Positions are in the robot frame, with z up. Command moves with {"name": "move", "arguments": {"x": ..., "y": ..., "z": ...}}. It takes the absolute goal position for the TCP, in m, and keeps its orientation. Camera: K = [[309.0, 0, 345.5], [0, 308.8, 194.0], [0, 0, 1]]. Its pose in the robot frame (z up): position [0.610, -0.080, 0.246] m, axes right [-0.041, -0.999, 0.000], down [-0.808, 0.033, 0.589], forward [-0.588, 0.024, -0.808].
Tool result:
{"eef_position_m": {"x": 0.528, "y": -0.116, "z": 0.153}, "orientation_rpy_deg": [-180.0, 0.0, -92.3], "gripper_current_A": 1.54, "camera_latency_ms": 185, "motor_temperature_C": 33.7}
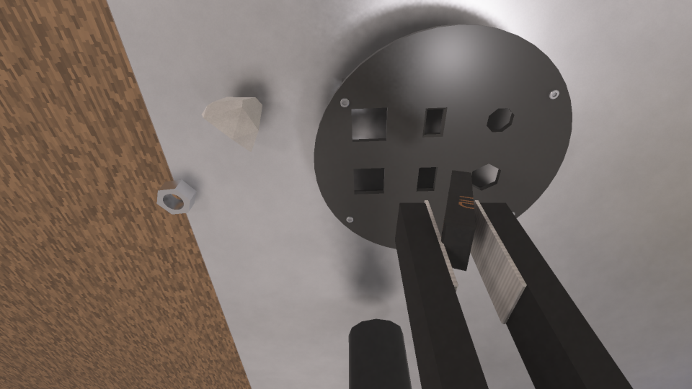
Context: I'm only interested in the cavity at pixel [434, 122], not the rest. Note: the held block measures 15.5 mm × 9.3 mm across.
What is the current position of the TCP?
{"x": 0.528, "y": -0.116, "z": 0.153}
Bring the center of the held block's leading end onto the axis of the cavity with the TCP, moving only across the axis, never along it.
{"name": "move", "arguments": {"x": 0.543, "y": -0.112, "z": 0.153}}
